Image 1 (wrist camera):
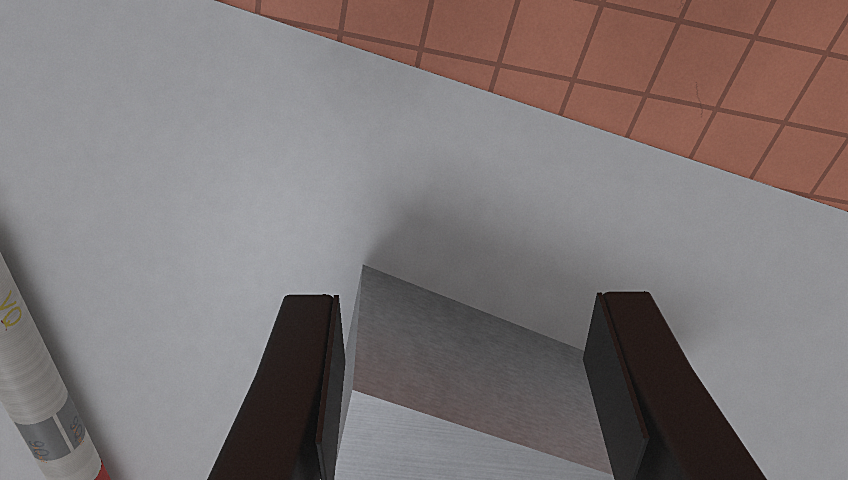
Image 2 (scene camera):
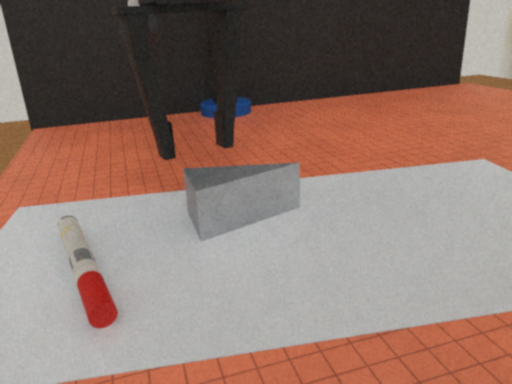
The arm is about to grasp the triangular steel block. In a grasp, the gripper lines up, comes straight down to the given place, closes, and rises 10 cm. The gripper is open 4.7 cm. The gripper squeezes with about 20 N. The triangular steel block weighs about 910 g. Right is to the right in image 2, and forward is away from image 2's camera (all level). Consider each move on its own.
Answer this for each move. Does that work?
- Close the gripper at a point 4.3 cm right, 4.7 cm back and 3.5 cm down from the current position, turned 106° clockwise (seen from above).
Yes
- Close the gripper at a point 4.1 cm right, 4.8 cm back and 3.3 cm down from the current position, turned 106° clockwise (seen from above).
Yes
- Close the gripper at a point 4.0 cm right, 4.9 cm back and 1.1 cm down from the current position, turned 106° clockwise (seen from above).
Yes
